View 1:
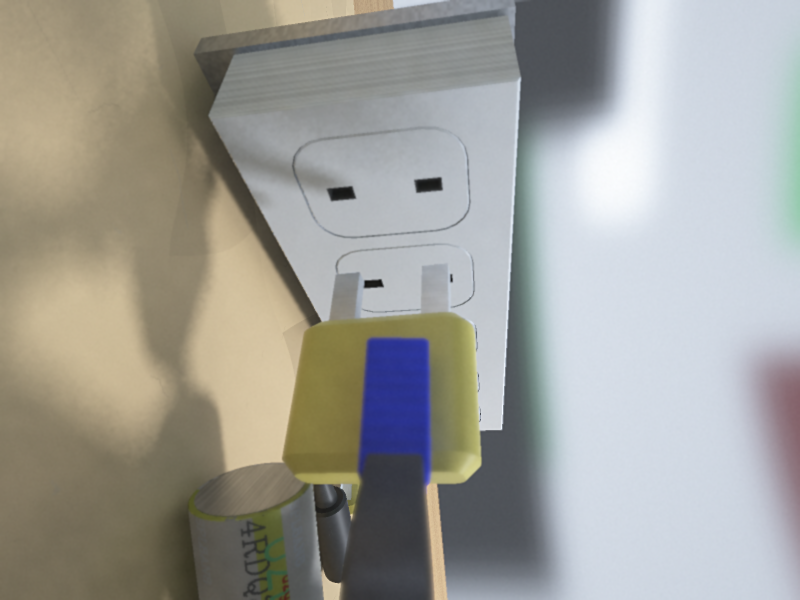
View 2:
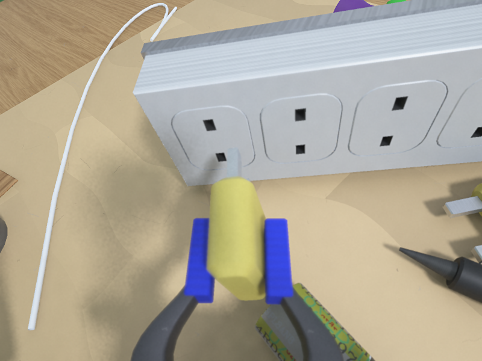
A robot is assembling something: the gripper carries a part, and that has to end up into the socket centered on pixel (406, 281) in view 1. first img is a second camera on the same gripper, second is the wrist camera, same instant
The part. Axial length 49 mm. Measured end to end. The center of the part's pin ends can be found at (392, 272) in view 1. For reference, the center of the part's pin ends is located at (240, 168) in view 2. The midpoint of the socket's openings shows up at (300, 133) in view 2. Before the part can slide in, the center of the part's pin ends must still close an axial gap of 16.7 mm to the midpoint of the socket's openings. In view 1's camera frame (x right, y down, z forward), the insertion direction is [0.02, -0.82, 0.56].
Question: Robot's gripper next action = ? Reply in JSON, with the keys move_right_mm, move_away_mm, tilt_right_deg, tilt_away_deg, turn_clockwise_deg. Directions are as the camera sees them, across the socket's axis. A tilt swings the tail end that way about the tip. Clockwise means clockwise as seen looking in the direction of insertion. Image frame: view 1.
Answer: {"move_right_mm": 4.1, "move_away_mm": 26.1, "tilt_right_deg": 1, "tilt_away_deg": -1, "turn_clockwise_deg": 3}

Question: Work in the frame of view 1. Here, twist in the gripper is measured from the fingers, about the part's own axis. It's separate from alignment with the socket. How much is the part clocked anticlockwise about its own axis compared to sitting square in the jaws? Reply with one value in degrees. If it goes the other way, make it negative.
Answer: 11
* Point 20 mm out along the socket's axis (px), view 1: (405, 336)
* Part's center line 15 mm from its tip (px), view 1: (388, 324)
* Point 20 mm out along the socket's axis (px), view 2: (305, 169)
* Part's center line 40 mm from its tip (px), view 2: (242, 262)
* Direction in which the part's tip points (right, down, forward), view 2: [-0.01, -0.83, 0.55]
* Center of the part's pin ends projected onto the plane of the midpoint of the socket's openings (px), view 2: (241, 138)
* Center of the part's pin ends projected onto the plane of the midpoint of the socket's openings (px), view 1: (394, 223)
